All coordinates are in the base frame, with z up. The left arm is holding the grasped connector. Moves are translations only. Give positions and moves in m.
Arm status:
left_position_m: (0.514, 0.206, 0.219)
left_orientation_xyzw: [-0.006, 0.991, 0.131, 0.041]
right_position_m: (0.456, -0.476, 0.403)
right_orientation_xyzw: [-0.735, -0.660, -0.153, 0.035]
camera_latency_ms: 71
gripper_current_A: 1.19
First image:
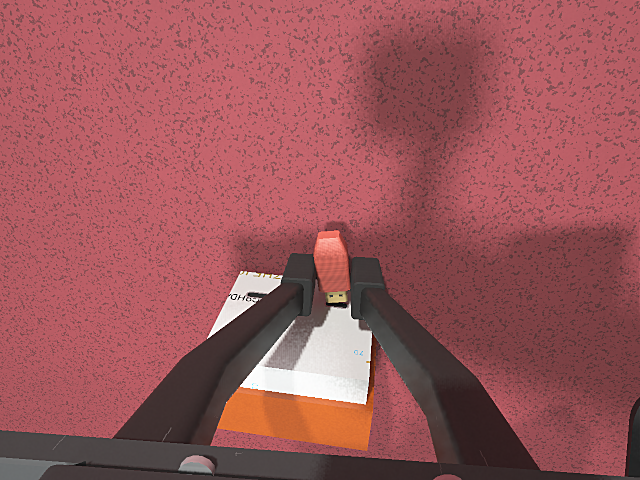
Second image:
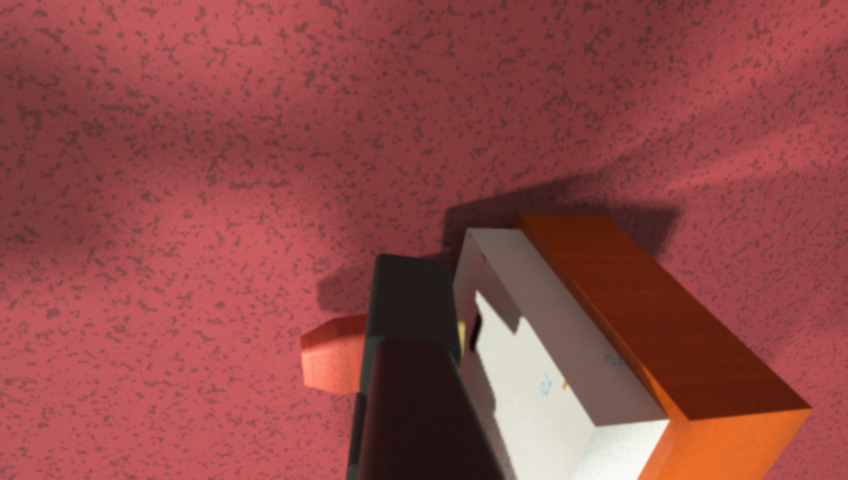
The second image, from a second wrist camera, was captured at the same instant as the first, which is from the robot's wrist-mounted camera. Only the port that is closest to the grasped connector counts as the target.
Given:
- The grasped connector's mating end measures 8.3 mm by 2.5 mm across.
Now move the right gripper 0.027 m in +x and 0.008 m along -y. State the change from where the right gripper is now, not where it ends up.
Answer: (0.027, -0.008, 0.000)
